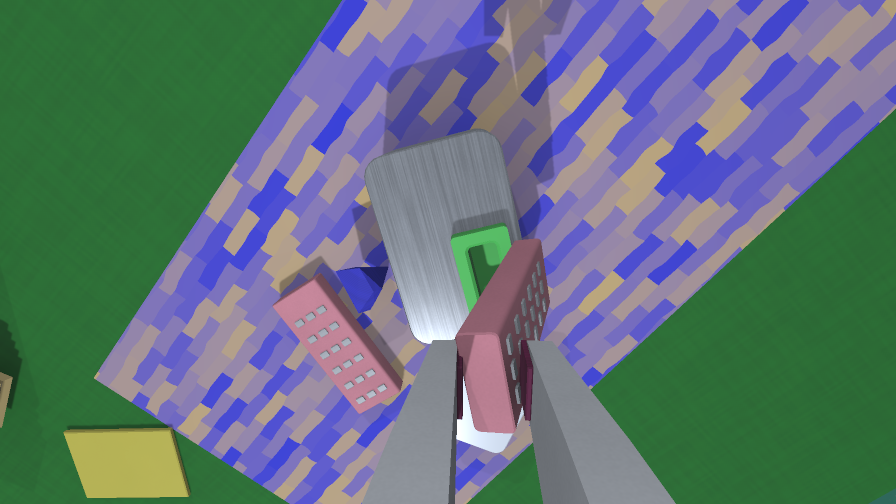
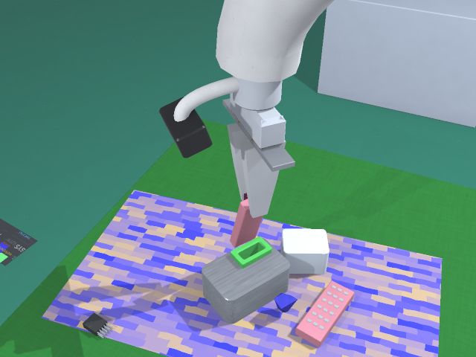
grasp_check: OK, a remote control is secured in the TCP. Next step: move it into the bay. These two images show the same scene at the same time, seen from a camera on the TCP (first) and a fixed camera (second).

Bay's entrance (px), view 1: x=489, y=279
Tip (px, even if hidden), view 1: x=531, y=273
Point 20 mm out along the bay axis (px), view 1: x=491, y=295
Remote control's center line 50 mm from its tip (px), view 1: x=510, y=325
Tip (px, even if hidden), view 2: x=242, y=239
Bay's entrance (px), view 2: x=251, y=249
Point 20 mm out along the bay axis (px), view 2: x=251, y=238
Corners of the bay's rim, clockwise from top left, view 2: x=237, y=252, x=258, y=241, x=265, y=247, x=243, y=259
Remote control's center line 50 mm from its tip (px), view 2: x=249, y=217
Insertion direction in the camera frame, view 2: [0.01, 0.77, 0.64]
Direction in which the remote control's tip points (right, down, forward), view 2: [-0.14, 0.58, 0.80]
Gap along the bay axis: 2 mm
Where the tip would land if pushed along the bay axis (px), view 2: x=242, y=240
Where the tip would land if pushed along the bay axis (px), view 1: x=531, y=271
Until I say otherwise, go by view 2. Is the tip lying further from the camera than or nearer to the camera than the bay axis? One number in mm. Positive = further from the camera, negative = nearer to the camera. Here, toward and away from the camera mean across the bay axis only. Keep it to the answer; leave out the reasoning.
16
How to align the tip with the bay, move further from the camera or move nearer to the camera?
Nearer
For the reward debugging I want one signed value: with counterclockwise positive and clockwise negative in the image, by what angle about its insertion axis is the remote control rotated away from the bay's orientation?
-3°
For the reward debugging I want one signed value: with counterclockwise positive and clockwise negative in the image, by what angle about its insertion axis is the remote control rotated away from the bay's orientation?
-3°
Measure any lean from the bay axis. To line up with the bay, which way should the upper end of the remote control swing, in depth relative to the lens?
Away from the lens
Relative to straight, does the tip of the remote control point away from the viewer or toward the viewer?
away
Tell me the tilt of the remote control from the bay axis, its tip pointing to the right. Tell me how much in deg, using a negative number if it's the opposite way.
-9
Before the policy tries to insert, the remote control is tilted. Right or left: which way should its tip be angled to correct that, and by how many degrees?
Right, 9 degrees
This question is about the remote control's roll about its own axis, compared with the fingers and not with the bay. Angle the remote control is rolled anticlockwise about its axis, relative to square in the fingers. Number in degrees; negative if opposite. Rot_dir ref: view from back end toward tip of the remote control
11
